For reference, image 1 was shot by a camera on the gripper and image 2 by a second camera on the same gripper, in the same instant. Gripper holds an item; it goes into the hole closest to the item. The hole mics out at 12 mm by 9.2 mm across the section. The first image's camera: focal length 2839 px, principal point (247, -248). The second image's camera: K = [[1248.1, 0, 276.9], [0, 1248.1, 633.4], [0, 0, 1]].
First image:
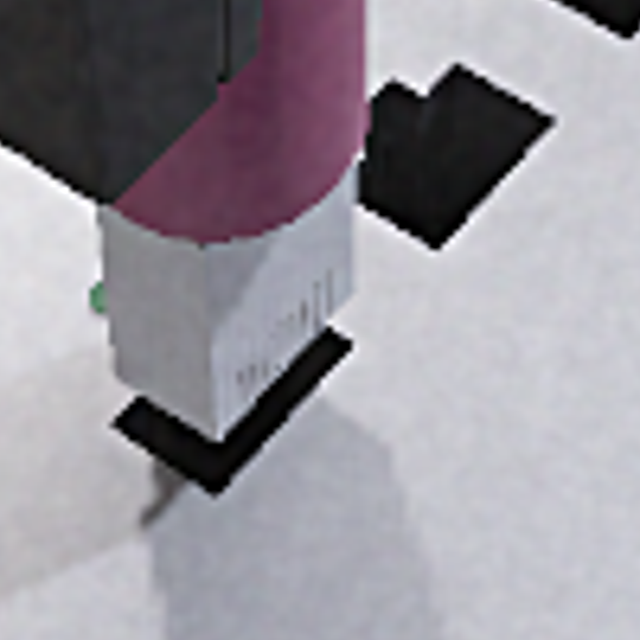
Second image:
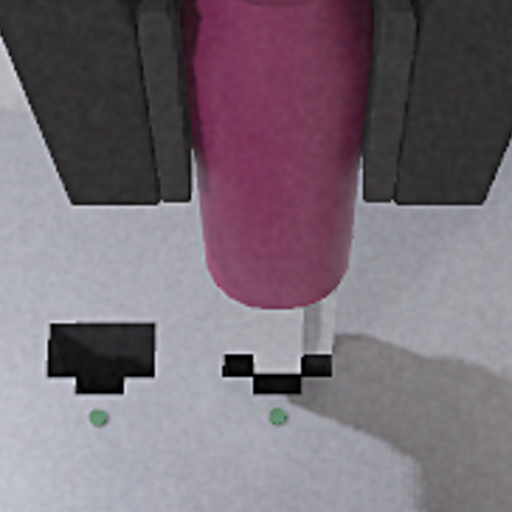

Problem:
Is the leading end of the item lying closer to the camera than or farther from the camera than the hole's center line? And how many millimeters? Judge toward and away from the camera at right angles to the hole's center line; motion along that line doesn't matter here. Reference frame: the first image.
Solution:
0.2 mm closer
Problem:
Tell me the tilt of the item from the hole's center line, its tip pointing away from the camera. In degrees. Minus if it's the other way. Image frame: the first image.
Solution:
-2.1
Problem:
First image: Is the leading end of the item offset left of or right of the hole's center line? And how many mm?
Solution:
0.1 mm right
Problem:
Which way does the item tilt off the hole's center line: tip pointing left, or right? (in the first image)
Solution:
Right
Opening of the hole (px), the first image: (233, 383)
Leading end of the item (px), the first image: (236, 336)
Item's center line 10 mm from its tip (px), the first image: (228, 206)
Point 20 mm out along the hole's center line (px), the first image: (244, 134)
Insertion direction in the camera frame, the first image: [-0.03, 0.74, 0.67]
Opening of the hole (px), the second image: (277, 349)
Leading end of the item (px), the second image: (277, 327)
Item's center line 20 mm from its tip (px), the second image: (277, 223)
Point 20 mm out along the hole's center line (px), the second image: (275, 239)
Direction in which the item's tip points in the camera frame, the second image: [0.00, 0.24, 0.97]
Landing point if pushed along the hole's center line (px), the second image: (278, 348)
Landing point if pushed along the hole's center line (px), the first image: (234, 386)
